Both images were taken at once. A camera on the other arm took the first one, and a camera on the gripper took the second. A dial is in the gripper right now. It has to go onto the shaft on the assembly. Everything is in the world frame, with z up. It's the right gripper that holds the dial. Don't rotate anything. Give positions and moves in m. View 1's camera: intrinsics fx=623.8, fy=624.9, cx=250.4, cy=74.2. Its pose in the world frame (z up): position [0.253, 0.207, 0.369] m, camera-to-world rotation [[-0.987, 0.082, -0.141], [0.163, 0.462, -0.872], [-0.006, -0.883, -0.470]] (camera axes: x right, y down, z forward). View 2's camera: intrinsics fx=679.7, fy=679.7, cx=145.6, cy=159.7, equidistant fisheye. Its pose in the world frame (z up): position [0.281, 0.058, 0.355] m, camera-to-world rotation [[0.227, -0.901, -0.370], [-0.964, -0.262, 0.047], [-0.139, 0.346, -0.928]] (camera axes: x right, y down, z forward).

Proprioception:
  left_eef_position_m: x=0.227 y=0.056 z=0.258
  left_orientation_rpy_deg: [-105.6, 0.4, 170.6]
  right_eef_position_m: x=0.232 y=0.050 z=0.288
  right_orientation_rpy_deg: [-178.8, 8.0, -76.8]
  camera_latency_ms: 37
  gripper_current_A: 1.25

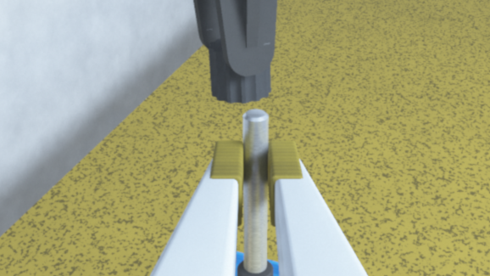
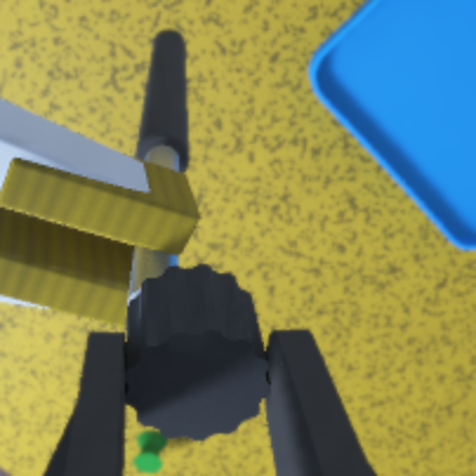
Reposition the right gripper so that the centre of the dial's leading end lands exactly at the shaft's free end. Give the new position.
x=0.229 y=0.055 z=0.283
